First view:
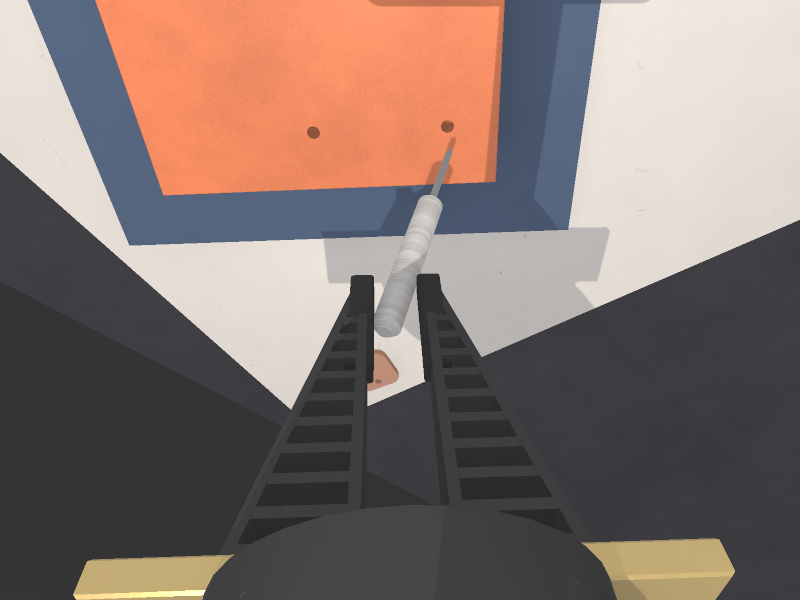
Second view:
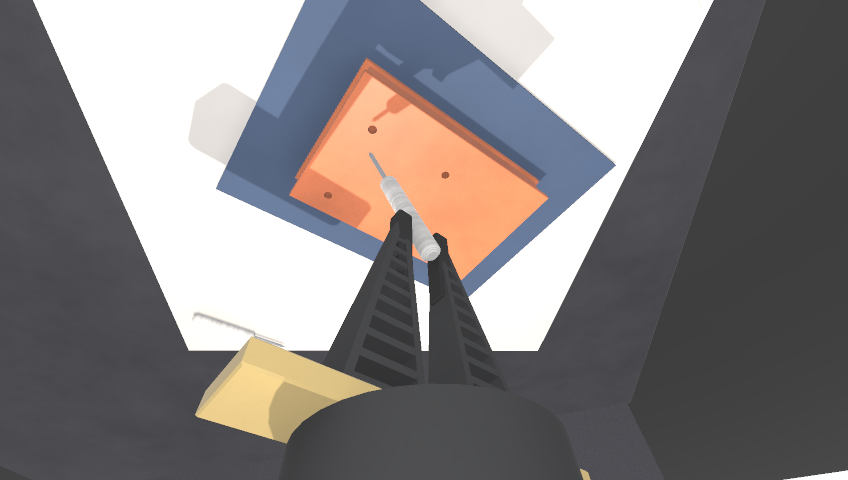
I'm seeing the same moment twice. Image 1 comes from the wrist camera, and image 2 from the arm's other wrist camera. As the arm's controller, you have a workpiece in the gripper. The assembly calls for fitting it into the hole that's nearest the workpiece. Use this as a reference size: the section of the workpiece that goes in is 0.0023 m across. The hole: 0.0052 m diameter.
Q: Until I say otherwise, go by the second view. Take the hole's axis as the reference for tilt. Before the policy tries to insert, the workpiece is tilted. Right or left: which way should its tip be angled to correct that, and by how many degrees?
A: Right, 17 degrees
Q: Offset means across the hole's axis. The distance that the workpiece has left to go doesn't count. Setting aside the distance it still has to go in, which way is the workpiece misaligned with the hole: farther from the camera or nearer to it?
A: Farther
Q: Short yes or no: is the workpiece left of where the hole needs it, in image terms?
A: Yes
